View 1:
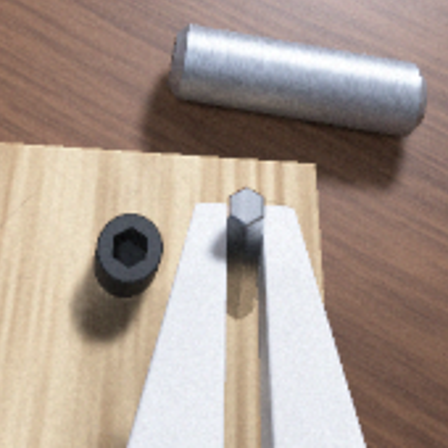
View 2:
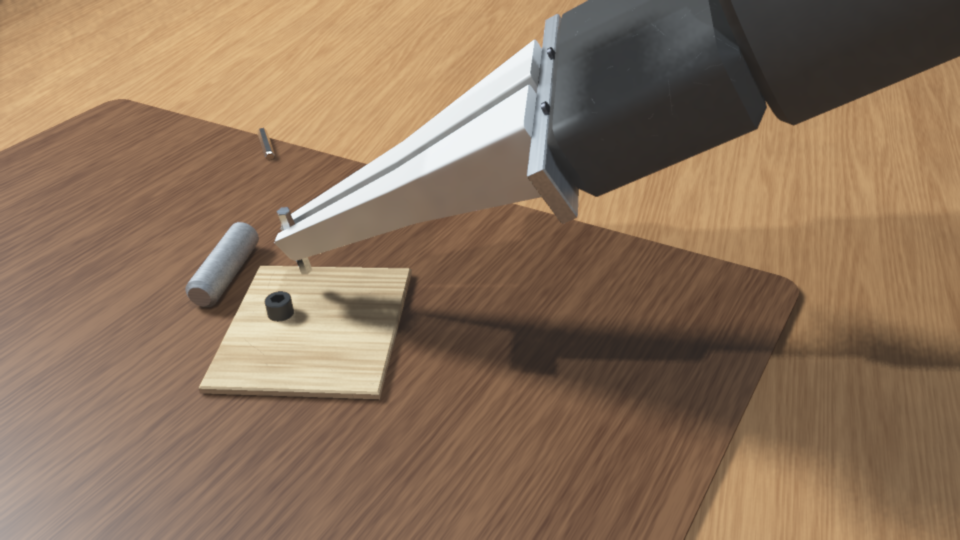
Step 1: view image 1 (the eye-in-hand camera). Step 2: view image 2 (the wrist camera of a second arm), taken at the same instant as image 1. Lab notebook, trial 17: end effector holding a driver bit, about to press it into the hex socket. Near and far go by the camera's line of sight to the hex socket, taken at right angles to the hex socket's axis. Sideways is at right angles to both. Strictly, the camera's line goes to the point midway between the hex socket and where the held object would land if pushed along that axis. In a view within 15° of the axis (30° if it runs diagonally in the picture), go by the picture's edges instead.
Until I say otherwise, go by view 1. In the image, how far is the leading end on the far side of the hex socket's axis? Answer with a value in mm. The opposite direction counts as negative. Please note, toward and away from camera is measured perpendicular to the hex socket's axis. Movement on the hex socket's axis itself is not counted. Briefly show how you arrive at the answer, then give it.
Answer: View 1: leading end at [237, 302], hex socket at [130, 247]
View 2: leading end at [306, 271], hex socket at [277, 298]
Let g be the gap along the axis, d the offset away from view 1's camera, and s the offset to the right in view 1
s ≈ 18.5 mm
In view 1 it looks -3.4 mm out along the axis: 0.3 g + 0.93 d - 0.19 s = -3.4
In view 2 it looks 8.5 mm out along the axis: 0.81 g + 0.42 d + 0.41 s = 8.5
Solving: g = 1.3 mm, d = -0.3 mm
Answer: -0.3
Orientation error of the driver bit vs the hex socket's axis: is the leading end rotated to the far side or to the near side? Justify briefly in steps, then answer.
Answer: If it were straight, the driver bit would be seen about 18° from end-on
It's seen about 20° from end-on
Its top leans 20 - 18 = 2° to the far side, so its leading end points to the near side
Answer: Near side
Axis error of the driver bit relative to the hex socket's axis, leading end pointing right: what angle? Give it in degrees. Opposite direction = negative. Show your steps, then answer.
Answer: Leading end at [237, 302]
30 mm back along its center line: [246, 212]
If it were straight, that would be at [278, 236]
The difference has a component of 39.0 px left
At about 7.9 px/mm, that's 39.0 / 7.9 = 4.9 mm
Its top leans asin(4.9 / 30) = 9° that way, so its leading end points right
Answer: 9
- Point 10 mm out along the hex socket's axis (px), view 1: [136, 225]
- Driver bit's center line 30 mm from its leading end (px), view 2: [284, 214]
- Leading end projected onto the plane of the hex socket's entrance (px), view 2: [307, 273]
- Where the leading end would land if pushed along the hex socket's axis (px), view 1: [236, 305]
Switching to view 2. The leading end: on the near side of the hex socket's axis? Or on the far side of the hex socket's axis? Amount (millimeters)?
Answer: Far side, 12.9 mm
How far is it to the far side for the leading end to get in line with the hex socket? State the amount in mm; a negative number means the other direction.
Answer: -12.9
